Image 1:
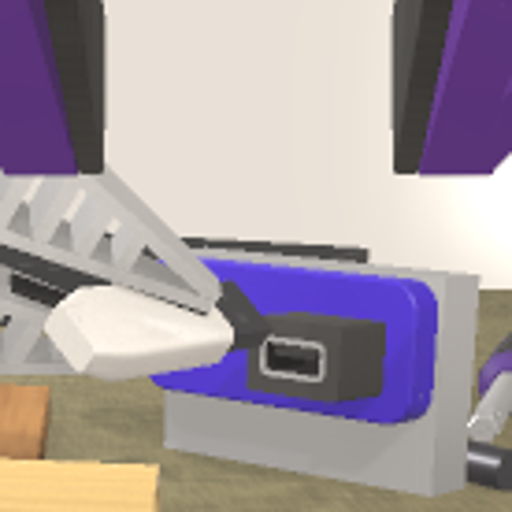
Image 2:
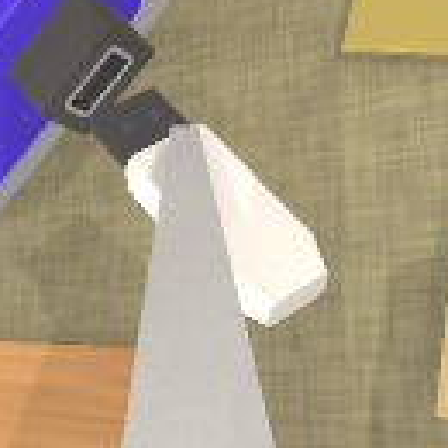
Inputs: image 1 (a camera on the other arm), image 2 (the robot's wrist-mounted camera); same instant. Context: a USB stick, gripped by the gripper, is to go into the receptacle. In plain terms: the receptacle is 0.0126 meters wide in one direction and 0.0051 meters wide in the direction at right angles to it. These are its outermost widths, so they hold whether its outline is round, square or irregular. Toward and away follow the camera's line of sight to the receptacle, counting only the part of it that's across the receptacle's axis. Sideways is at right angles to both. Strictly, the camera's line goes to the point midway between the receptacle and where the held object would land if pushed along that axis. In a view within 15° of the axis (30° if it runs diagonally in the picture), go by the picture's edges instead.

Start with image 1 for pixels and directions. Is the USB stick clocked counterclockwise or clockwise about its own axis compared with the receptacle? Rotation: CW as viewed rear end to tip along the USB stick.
Clockwise
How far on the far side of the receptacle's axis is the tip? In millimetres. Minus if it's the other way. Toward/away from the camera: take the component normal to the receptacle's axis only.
-3.9
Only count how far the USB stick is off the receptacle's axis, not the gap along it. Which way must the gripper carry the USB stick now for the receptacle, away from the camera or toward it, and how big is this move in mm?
Away from the camera, 3.9 mm.
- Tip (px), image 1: (247, 313)
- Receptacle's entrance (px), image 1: (292, 359)
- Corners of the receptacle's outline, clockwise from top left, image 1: (265, 341), (320, 348), (319, 377), (264, 369)
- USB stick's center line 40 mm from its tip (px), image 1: (87, 336)
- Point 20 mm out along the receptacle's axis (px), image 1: (221, 368)
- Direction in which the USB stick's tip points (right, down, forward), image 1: [0.62, -0.23, 0.75]
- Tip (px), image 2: (123, 109)
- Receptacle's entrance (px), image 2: (99, 82)
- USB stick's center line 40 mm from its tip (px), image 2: (278, 278)
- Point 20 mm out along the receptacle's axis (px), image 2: (159, 148)
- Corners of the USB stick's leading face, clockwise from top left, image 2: (90, 115), (153, 85), (154, 104), (92, 134)
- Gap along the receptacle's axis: 16.3 mm
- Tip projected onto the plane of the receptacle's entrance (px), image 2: (74, 55)
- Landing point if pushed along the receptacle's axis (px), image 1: (304, 308)
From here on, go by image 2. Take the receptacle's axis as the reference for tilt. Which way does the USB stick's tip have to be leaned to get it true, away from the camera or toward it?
Away
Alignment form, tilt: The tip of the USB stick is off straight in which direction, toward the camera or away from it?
The tip is off straight by 2° toward the camera.
